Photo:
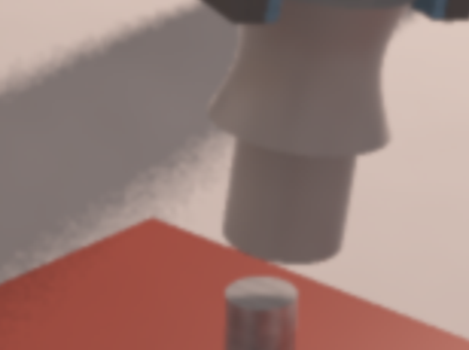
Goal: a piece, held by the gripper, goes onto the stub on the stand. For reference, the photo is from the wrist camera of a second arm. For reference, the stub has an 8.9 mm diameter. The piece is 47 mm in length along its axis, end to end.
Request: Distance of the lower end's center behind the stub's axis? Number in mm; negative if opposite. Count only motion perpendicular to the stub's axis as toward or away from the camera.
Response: 0.0
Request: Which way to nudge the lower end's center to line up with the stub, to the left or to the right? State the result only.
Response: left
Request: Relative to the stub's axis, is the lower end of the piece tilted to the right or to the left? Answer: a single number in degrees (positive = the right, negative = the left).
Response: -6.0
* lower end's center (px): (282, 239)
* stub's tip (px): (261, 293)
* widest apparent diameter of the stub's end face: 72 px
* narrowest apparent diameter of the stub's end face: 33 px
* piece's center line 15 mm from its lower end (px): (300, 125)
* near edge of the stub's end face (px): (260, 310)
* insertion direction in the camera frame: [-0.08, 0.92, 0.38]
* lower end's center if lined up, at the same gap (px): (263, 238)
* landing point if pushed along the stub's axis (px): (280, 293)
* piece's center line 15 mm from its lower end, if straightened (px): (286, 124)
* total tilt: 6.1°
